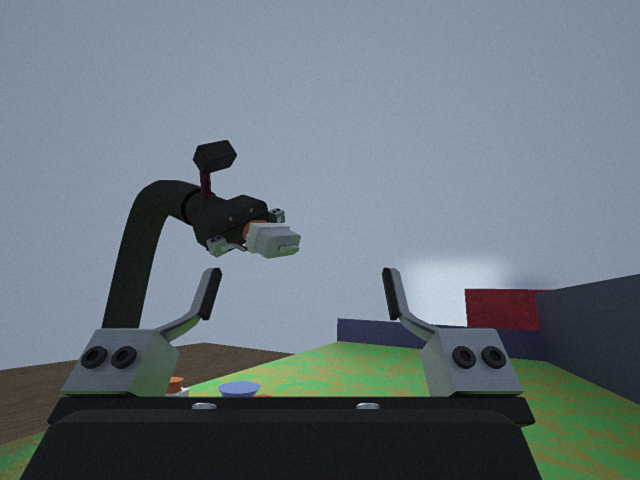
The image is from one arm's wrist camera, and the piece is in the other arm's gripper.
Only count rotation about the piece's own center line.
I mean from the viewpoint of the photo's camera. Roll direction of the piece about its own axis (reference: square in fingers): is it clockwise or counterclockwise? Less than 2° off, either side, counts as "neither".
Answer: clockwise
